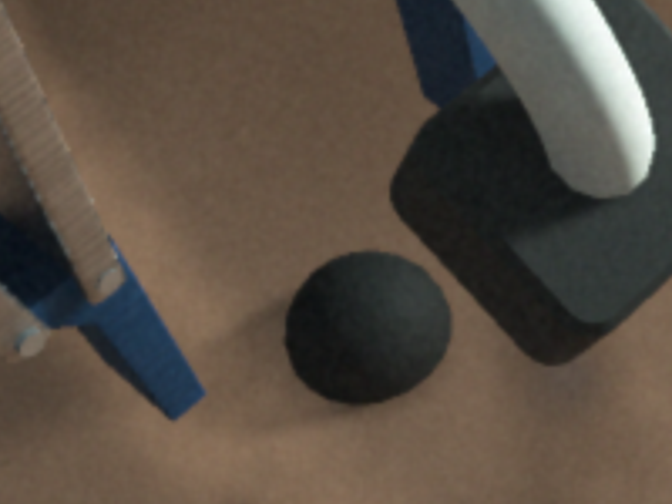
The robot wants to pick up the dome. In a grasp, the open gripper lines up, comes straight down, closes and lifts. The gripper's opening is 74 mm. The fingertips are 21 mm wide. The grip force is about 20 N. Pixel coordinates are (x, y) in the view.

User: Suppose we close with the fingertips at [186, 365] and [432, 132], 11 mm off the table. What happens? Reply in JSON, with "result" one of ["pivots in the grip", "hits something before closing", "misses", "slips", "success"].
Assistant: {"result": "slips"}
